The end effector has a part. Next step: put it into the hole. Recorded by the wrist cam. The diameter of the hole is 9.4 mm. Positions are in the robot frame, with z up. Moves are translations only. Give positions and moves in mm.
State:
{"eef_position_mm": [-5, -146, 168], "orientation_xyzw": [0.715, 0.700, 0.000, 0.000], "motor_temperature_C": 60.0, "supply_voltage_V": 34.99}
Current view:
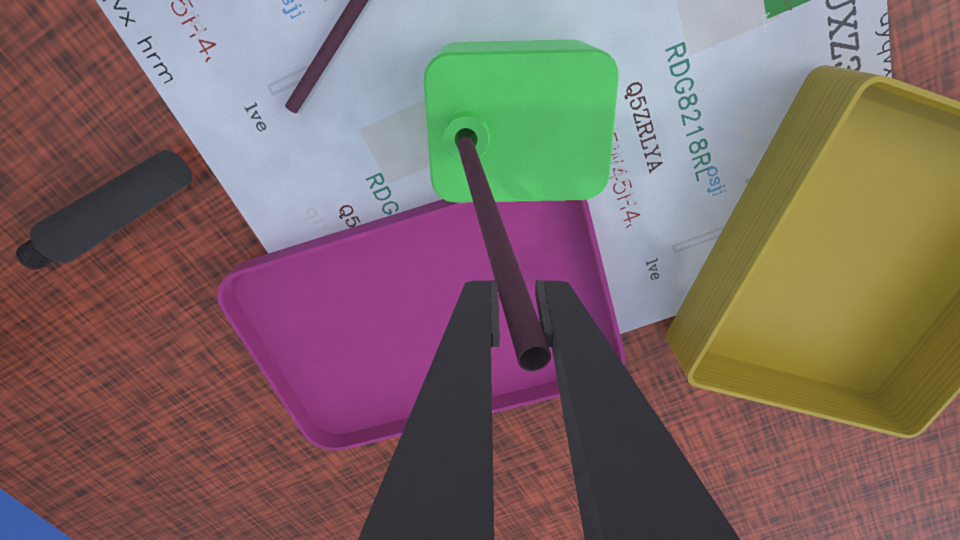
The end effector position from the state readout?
[-5, -146, 168]
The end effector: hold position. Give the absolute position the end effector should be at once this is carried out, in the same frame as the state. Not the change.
[-5, -146, 168]
